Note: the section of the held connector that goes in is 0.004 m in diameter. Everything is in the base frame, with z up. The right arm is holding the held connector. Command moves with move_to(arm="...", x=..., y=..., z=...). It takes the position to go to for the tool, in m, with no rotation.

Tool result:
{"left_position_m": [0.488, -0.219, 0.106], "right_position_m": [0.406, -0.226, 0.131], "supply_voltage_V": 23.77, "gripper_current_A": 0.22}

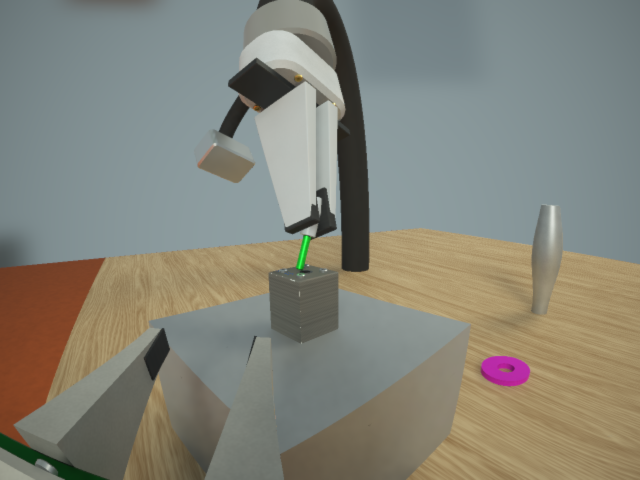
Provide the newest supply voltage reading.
23.77 V
